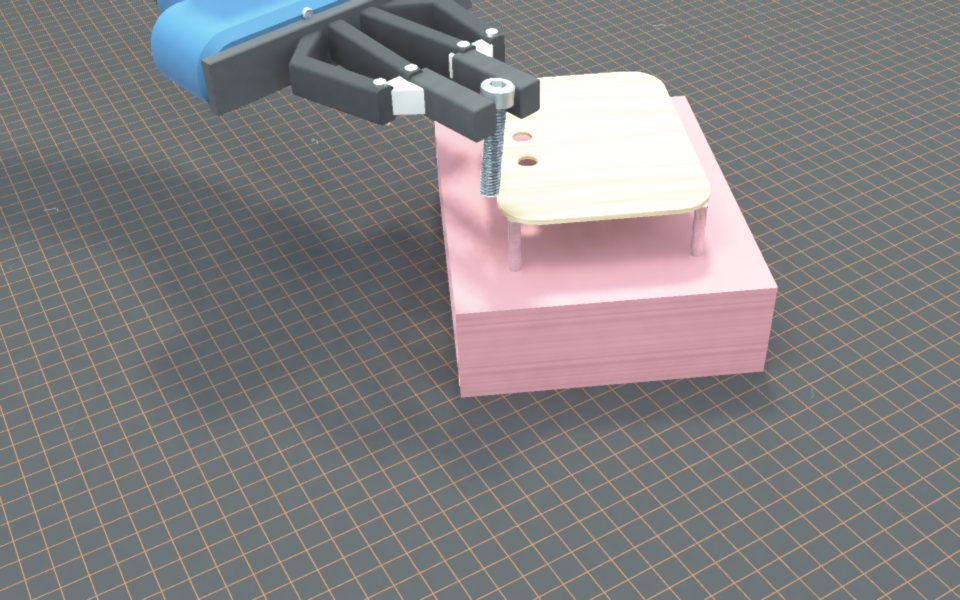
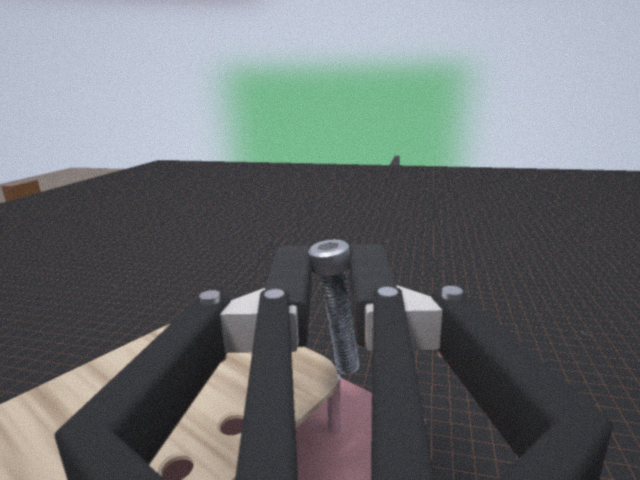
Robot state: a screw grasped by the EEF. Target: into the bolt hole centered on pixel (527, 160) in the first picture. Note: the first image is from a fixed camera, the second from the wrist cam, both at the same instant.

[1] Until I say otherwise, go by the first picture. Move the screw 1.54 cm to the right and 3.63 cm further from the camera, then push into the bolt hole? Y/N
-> No. Swing the screw's rear end 5.7 degrees to the left and 5.1 degrees nearer to the camera, pivoting on its tip. Then make that move, and slide it straight in.

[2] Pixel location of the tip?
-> [489, 193]

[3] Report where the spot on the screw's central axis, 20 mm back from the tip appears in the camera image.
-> [493, 145]

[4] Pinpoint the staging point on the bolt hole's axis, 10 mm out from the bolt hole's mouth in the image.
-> [527, 139]

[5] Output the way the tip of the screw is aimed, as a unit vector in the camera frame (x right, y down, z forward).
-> [-0.07, 0.83, 0.55]

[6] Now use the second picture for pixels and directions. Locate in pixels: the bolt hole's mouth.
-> [233, 423]

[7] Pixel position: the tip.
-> [348, 367]

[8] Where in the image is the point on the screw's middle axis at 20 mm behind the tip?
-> [339, 316]

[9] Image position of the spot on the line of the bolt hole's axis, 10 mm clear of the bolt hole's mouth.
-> [230, 396]

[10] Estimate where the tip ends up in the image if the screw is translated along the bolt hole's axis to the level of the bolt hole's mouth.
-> [348, 387]

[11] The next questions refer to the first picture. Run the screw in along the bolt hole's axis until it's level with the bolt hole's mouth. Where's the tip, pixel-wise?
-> [490, 210]
